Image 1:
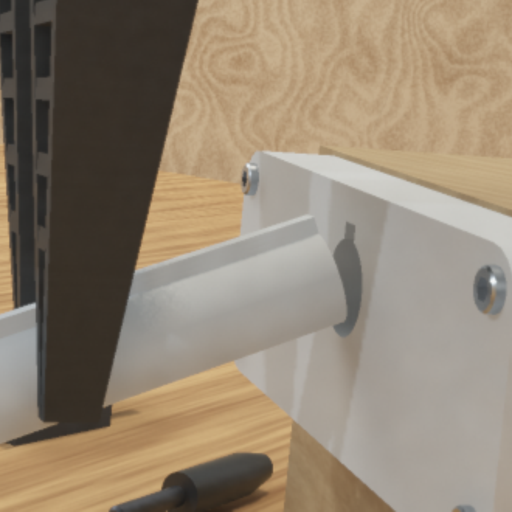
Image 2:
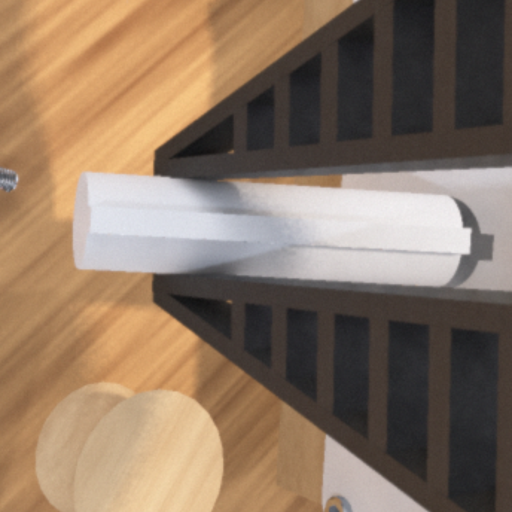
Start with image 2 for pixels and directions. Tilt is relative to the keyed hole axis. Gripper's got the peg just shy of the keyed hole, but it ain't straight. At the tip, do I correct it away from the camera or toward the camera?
Away
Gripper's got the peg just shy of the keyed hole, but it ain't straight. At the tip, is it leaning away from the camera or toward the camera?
Toward
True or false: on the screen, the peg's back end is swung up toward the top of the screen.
True
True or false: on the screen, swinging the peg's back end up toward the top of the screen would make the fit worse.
True
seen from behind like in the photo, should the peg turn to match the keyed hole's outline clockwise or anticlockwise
clockwise
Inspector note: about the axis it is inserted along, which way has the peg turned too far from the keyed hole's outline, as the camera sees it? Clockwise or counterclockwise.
counterclockwise
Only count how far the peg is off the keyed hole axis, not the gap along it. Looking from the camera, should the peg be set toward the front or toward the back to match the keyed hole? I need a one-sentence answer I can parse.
It should be set toward the back.
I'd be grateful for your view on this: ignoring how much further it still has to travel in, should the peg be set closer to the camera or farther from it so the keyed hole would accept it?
farther
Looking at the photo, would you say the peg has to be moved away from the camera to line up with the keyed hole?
Yes
